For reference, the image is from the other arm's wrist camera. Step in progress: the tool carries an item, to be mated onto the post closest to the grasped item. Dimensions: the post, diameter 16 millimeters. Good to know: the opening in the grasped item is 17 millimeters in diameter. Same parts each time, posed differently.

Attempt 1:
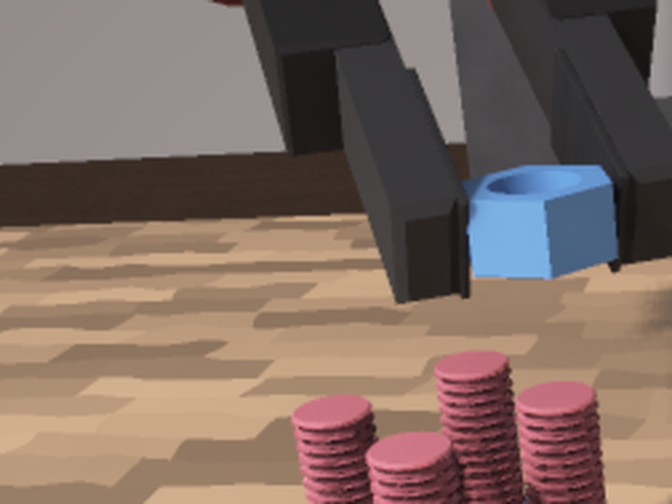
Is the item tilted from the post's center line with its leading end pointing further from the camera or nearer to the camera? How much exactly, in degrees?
0°
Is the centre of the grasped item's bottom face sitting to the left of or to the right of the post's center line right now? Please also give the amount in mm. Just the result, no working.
0 mm
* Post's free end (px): x=555, y=394
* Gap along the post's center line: 27 mm

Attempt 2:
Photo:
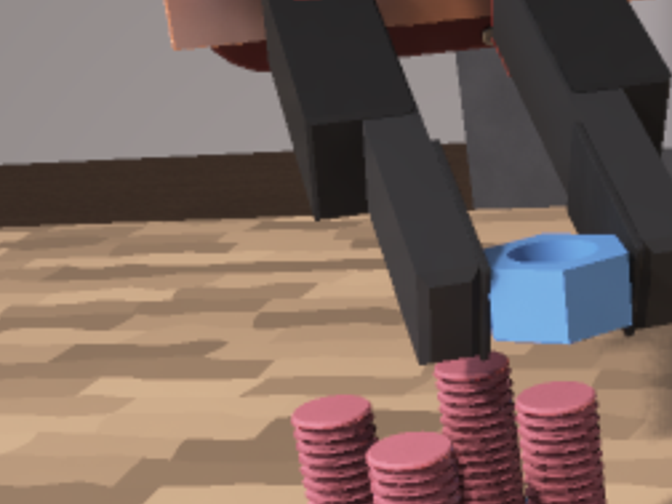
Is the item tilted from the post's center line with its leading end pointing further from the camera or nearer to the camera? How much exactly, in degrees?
Nearer, 1°
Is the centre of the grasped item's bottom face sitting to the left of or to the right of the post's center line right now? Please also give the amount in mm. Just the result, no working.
Right, 2 mm
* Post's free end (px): x=555, y=394
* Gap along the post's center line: 12 mm

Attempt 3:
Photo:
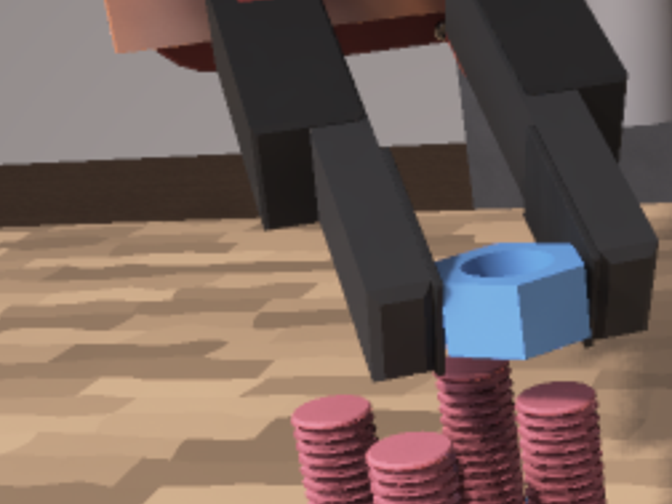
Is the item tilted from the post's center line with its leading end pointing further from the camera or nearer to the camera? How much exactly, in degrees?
0°
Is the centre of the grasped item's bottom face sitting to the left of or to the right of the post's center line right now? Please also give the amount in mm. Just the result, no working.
Left, 6 mm
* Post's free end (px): x=555, y=394
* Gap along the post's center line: 13 mm

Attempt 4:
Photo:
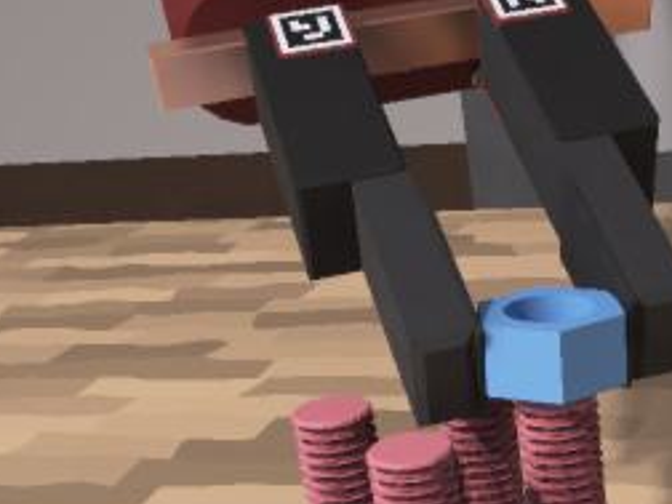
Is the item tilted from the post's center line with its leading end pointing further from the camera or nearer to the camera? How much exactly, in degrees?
0°
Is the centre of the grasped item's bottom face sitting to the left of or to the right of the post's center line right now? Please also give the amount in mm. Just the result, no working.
0 mm
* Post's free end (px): x=555, y=394
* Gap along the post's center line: 3 mm

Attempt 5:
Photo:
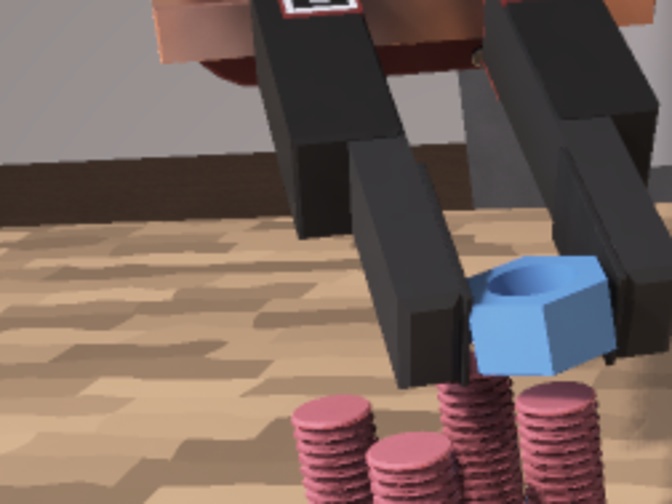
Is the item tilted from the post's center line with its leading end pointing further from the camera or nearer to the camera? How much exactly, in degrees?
Further, 2°
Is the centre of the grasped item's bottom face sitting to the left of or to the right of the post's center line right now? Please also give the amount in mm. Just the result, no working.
Left, 1 mm
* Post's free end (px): x=555, y=394
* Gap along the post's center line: 8 mm
